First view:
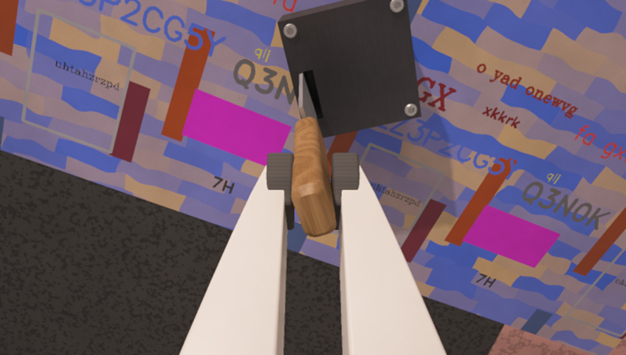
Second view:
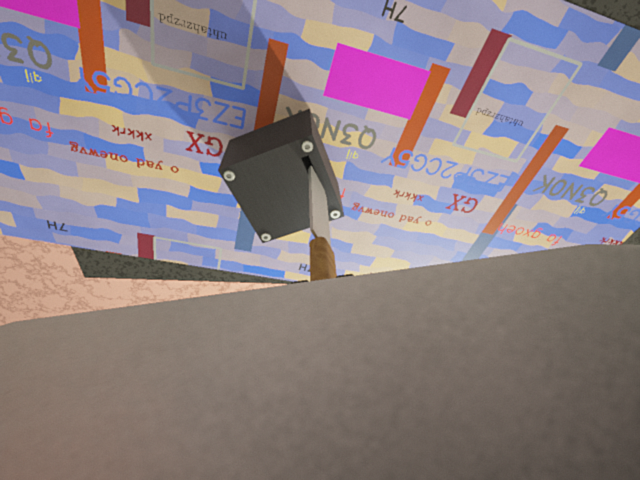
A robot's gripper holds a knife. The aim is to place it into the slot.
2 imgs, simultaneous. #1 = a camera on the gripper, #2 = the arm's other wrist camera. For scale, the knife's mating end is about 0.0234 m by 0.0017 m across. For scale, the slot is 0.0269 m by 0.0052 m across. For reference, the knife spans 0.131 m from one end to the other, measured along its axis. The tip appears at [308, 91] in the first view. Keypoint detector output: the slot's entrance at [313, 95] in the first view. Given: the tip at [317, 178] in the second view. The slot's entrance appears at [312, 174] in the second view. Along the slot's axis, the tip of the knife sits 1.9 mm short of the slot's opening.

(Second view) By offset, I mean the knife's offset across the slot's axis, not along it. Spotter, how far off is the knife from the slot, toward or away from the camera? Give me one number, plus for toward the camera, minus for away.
-2.1 mm
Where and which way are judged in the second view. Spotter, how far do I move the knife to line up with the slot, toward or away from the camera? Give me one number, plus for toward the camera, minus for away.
+2.1 mm
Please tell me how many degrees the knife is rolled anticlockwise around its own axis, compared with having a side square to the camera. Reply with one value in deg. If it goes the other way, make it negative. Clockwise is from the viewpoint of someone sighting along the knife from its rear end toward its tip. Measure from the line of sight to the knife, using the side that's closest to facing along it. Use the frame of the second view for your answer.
22
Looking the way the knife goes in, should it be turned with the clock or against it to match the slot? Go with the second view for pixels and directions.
With it
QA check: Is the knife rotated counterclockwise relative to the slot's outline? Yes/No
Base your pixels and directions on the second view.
Yes
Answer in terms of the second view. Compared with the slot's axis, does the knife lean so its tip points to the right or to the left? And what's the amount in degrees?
right, 1 degree
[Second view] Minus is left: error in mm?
3.1 mm
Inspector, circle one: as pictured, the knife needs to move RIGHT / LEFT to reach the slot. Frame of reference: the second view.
Left
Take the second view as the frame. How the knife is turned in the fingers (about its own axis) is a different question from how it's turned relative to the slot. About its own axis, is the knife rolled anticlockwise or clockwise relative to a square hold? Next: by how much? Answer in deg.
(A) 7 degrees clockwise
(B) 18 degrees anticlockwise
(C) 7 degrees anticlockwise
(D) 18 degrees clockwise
B
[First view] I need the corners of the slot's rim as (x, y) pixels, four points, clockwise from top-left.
[303, 71], [312, 69], [323, 117], [314, 119]
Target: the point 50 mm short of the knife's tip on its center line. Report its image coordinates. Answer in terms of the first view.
[309, 119]
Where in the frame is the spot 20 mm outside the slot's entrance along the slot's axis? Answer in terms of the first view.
[313, 105]
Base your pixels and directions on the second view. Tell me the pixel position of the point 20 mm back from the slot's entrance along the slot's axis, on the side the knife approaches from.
[313, 189]
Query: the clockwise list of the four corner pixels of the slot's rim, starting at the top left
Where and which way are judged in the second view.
[300, 157], [308, 155], [322, 189], [315, 191]
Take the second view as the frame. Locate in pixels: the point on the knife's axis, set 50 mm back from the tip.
[320, 222]
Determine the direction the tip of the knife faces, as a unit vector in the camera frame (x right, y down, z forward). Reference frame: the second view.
[-0.04, -0.62, 0.78]
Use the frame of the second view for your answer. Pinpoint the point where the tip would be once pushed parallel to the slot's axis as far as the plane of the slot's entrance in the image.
[317, 176]
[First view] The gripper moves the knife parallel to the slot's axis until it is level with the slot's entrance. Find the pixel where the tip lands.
[308, 91]
